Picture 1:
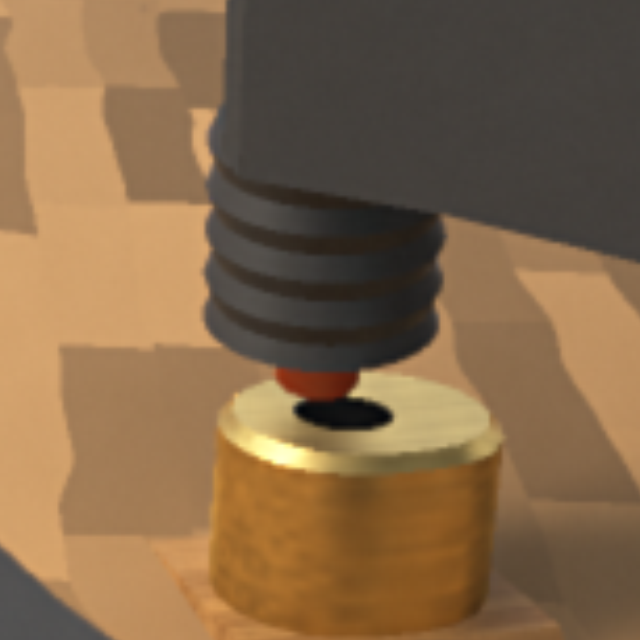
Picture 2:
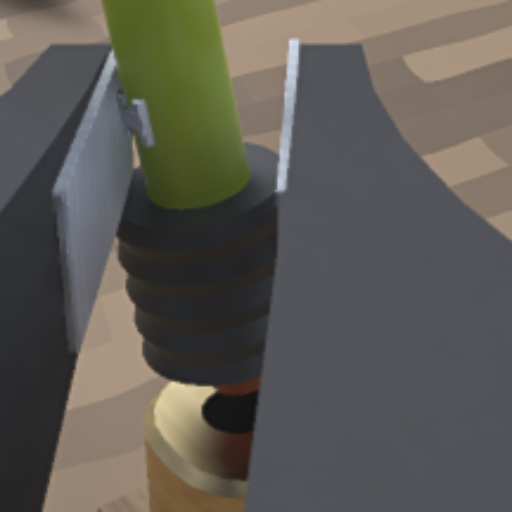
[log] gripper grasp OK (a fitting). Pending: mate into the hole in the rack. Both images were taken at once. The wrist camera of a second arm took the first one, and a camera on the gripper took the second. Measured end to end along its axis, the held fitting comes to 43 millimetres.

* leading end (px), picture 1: (317, 380)
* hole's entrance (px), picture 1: (343, 413)
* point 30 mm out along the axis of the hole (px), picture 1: (373, 18)
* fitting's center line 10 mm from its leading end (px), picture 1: (322, 260)
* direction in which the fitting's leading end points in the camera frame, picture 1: [0.06, 0.88, 0.47]
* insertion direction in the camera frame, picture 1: [0.01, 0.94, 0.34]
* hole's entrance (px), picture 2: (240, 409)
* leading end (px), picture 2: (241, 375)
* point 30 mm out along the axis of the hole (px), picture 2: (229, 126)
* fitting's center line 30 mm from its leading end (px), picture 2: (179, 96)
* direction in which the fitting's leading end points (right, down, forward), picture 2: [0.15, 0.89, 0.43]
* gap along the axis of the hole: 0.002 m
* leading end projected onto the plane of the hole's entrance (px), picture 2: (242, 395)
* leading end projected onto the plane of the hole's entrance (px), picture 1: (315, 408)

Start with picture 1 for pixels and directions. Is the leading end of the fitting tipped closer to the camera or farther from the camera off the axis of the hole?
farther

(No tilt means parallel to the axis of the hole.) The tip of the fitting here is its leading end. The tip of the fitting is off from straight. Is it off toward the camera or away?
away

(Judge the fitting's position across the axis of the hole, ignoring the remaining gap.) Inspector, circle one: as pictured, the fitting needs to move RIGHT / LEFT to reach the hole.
Right

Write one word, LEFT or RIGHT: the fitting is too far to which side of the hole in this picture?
LEFT

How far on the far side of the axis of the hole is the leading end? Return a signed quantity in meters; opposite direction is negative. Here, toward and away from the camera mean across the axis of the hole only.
0.000

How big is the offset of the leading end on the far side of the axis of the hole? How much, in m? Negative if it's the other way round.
0.000

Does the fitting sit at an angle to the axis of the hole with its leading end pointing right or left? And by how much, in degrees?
right, 1 degree
